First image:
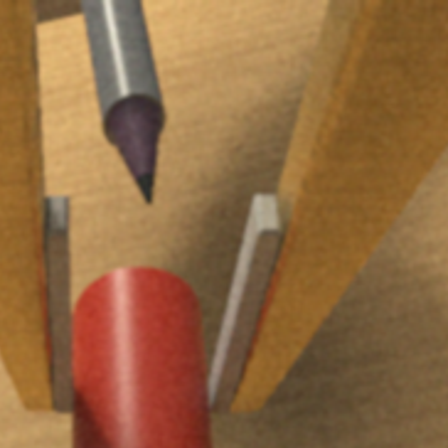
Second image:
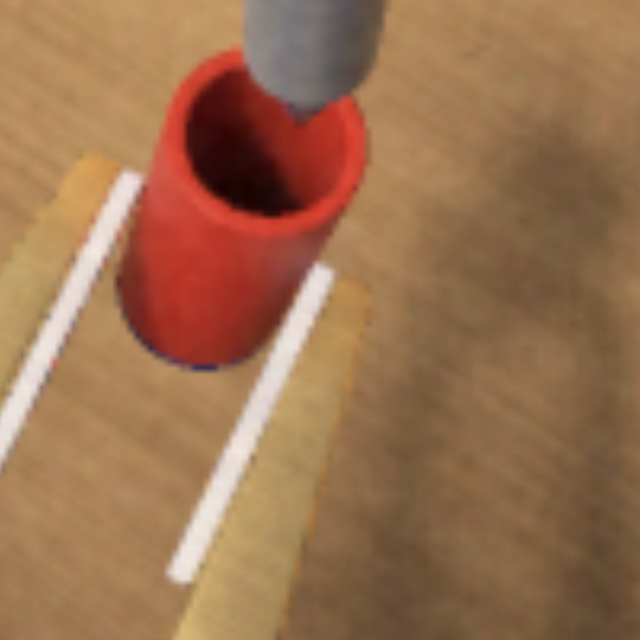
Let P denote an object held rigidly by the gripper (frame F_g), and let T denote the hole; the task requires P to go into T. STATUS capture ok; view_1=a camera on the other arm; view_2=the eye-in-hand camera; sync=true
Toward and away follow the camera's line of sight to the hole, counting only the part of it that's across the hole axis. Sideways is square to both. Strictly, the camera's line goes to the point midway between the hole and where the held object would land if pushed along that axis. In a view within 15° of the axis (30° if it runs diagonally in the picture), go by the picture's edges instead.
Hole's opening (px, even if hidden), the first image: (136, 316)
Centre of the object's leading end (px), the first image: (149, 201)
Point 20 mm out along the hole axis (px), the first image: (132, 227)
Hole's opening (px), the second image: (268, 137)
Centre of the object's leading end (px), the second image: (301, 120)
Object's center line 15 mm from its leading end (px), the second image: (308, 53)
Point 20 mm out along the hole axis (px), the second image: (307, 48)
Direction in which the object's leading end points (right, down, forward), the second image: [0.01, 0.35, 0.94]
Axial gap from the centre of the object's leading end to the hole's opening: 18.6 mm
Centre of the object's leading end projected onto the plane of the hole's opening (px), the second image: (264, 198)
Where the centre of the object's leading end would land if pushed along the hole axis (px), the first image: (153, 286)
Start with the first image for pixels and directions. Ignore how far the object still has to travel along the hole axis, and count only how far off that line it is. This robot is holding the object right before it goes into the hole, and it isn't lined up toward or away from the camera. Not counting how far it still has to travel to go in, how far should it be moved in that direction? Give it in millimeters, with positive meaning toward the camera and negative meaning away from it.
-5.4 mm
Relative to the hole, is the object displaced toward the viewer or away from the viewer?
Toward the viewer
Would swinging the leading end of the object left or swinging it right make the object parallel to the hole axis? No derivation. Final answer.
Left
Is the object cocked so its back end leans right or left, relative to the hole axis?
Left
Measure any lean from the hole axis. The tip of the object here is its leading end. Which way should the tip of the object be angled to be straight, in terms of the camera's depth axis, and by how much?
Toward the camera, 6°
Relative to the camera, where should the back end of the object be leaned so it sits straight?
Away from the camera
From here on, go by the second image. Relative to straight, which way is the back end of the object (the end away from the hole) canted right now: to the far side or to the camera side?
Camera side
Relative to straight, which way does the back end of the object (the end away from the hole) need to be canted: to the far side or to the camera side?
Far side
